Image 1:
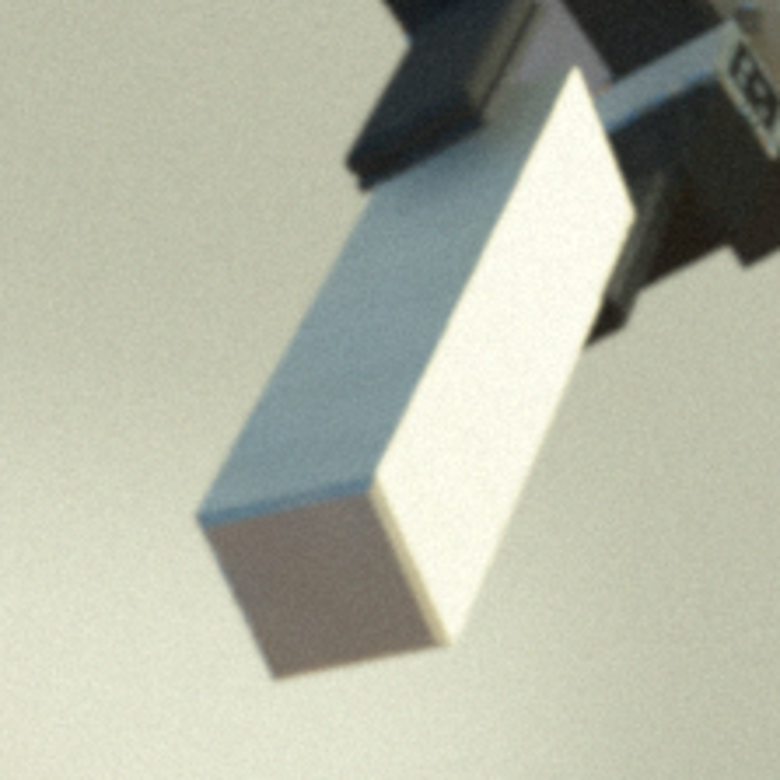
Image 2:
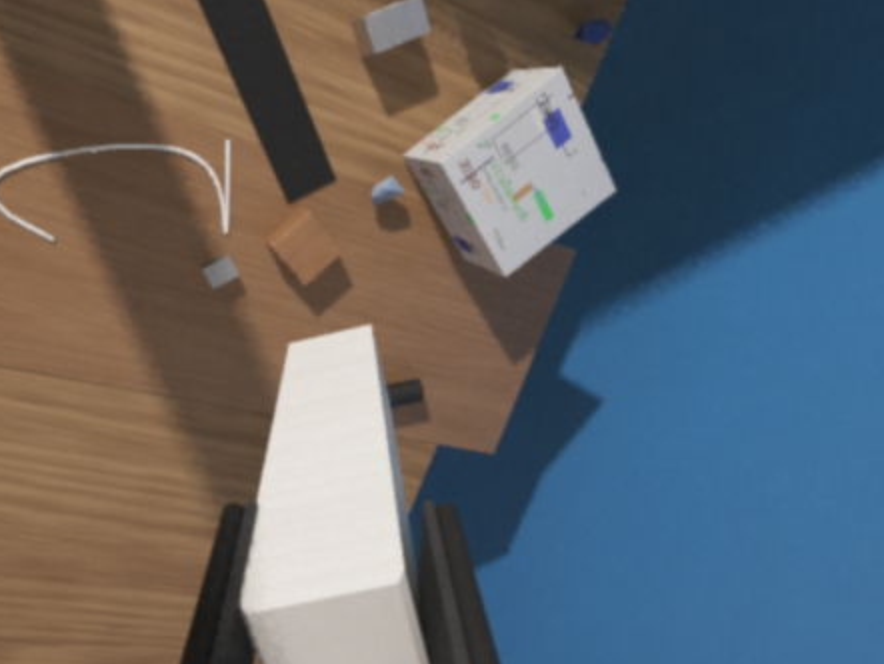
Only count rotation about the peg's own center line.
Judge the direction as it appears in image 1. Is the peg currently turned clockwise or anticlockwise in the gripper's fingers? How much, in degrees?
14° clockwise
